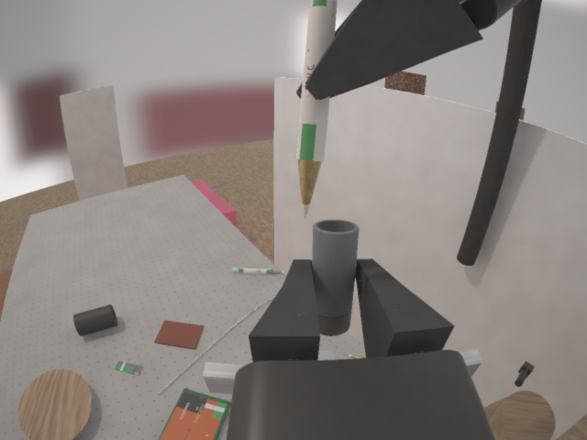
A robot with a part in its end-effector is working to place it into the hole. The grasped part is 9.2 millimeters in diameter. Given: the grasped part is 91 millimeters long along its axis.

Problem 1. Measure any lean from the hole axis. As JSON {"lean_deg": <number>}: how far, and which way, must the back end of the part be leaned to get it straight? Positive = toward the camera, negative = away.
{"lean_deg": 3}
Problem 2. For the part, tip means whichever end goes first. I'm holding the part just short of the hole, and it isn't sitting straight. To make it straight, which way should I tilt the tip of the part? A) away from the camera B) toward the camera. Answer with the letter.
A
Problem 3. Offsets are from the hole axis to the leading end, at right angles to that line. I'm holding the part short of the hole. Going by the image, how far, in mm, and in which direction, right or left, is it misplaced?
11.5 mm, left
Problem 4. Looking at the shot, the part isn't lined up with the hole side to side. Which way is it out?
Left
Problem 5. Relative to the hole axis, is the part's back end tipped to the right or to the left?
Right
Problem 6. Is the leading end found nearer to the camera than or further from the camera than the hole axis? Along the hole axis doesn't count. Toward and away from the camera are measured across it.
Nearer
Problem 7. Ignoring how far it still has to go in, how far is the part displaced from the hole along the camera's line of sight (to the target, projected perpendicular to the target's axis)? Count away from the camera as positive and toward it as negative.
-18.3 mm
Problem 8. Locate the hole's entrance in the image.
[336, 225]
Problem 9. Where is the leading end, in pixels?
[304, 218]
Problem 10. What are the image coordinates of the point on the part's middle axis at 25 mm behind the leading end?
[311, 142]
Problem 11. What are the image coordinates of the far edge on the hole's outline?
[335, 220]
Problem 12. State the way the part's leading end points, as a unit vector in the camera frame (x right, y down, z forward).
[-0.08, 0.97, 0.24]
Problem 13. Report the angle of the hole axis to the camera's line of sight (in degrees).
72
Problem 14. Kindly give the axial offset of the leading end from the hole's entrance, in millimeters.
8.2
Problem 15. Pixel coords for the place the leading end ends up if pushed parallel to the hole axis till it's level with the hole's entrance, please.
[304, 241]
